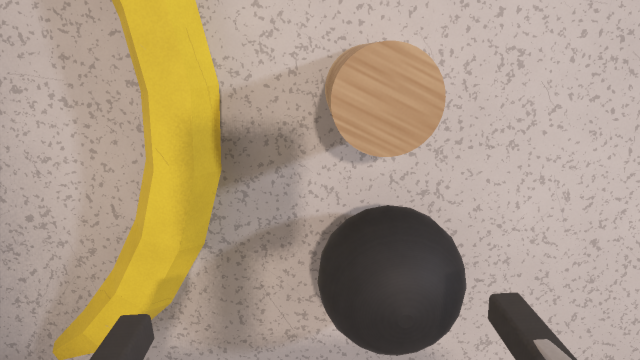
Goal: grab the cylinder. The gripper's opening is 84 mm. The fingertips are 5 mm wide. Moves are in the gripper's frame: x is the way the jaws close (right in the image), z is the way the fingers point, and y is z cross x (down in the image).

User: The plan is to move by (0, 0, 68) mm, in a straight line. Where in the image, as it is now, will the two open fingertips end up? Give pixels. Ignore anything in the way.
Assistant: (211, 221) and (419, 210)

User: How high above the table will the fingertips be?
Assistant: 7 mm

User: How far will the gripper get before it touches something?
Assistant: About 34 mm

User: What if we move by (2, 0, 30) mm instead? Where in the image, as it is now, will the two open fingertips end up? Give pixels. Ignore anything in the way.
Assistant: (193, 267) and (457, 252)

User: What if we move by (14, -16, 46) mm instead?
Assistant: (232, 201) and (475, 187)

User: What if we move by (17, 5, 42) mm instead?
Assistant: (245, 262) and (485, 248)

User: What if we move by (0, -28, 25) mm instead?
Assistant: (167, 187) and (458, 172)

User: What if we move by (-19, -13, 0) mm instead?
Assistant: (66, 283) and (415, 263)

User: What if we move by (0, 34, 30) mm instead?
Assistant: (200, 357) and (445, 342)

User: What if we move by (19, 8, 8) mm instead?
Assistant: (237, 330) and (542, 312)
